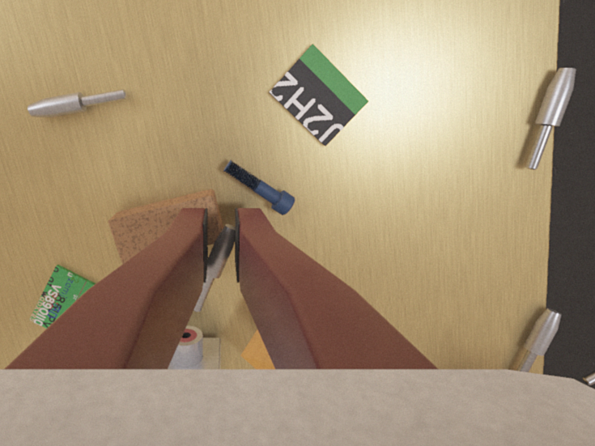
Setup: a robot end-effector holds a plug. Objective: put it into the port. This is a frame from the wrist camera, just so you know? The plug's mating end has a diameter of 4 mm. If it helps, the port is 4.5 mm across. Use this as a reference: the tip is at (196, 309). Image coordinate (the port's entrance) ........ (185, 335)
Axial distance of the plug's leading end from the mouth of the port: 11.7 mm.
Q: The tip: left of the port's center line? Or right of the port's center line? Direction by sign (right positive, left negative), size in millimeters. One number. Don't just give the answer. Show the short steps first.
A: Tip at (196, 309), port at (185, 335)
Gap along the axis ≈ 11.7 mm
Pushed straight in, it lands at (196, 334)
Its miss has a component of 11.0 px right
Scale that way ≈ 2.37 px/mm
Offset = 11.0 / 2.37 = 4.6 mm
Answer: 4.6
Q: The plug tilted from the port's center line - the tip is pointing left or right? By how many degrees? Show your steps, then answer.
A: Tip at (196, 309)
30 mm back along its center line: (222, 247)
If it were straight, that would be at (194, 241)
The difference has a component of 27.7 px right
At about 2.53 px/mm, that's 27.7 / 2.53 = 10.9 mm
Its tail end leans asin(10.9 / 30) = 21° that way, so its tip points left
Answer: left, 21°
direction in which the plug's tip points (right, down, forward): [-0.37, 0.90, 0.25]
